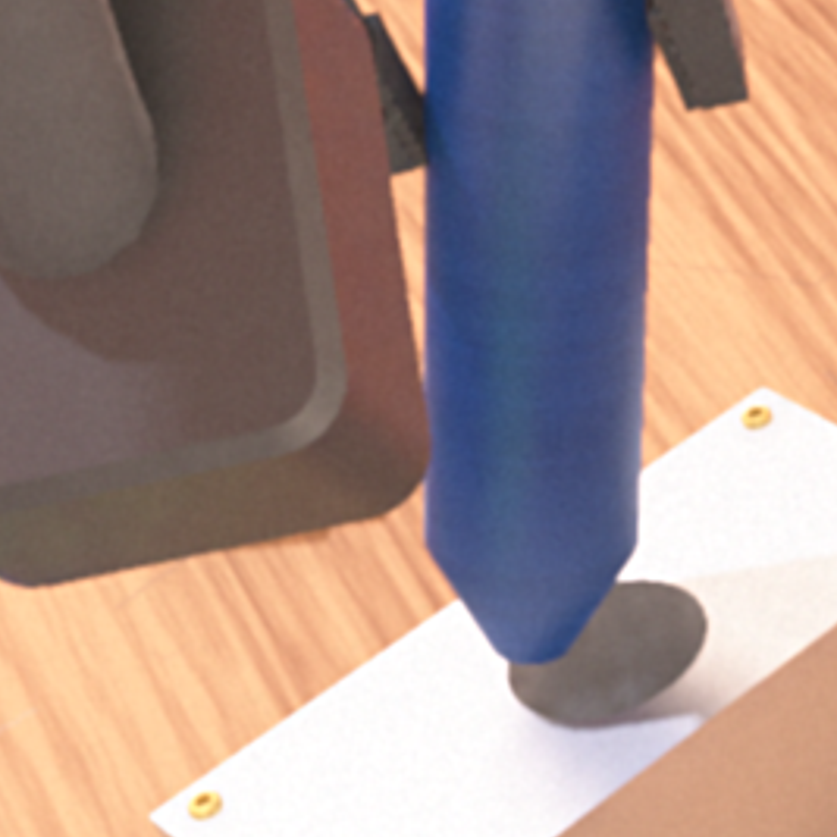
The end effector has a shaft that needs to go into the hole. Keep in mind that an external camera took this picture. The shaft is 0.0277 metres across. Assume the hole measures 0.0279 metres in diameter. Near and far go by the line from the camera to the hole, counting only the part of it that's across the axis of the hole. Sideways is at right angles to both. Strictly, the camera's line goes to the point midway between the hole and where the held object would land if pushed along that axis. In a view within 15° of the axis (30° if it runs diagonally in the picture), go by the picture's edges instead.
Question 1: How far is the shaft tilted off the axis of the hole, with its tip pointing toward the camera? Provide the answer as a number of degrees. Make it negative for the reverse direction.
4
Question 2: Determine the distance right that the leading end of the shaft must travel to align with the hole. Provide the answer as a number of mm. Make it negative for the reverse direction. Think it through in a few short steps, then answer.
Tip at (530, 644), hole at (607, 648)
Gap along the axis ≈ 3.9 mm
Pushed straight in, it lands at (539, 665)
Its miss has a component of 69.2 px left
Scale that way ≈ 7.63 px/mm
Offset = 69.2 / 7.63 = 9.1 mm
Answer: 9.1
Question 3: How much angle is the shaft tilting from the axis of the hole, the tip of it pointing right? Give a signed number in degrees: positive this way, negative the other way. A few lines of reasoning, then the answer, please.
Tip at (530, 644)
50 mm back along its center line: (536, 310)
If it were straight, that would be at (408, 352)
The difference has a component of 134.7 px right
At about 8.15 px/mm, that's 134.7 / 8.15 = 16.5 mm
Its rear end leans asin(16.5 / 50) = 19° that way, so its tip points left
Answer: -19
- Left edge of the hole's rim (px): (508, 687)
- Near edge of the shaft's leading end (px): (539, 664)
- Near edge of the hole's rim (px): (632, 707)
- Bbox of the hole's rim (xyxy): [505, 579, 708, 720]
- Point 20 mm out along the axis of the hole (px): (563, 537)
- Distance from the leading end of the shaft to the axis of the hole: 9.3 mm
